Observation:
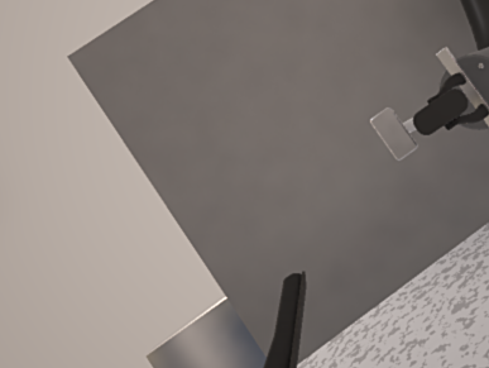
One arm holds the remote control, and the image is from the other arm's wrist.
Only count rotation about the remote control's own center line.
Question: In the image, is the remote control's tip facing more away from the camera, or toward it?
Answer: Toward
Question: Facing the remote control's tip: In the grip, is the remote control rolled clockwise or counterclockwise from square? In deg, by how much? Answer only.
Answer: 0°
